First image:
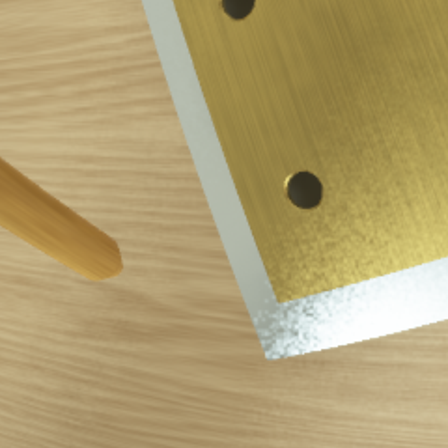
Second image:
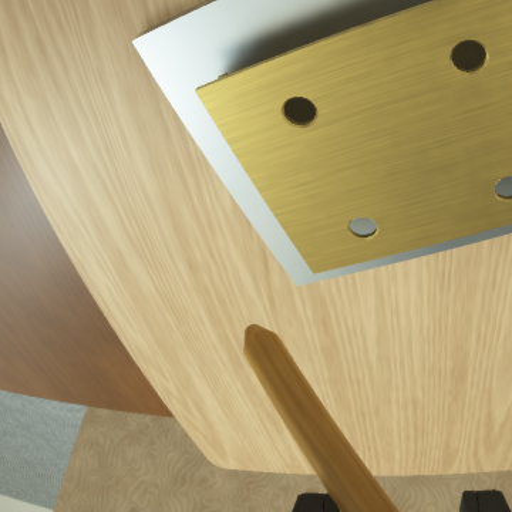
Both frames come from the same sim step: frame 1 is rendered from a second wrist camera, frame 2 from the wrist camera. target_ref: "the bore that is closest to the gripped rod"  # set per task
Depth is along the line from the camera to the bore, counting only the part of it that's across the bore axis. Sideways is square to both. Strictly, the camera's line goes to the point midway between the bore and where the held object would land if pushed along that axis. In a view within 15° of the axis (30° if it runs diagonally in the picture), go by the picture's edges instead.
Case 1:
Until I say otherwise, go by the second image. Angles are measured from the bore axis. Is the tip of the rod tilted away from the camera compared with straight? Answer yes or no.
yes

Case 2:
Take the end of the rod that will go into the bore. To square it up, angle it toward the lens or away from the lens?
Toward the lens

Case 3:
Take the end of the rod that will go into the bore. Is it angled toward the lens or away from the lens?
Away from the lens

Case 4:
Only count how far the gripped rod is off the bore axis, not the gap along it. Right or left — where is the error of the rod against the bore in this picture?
Right

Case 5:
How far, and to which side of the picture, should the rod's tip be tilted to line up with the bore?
33° to the right

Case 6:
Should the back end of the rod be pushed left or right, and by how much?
Left, 33°

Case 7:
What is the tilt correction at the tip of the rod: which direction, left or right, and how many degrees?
Right, 33°
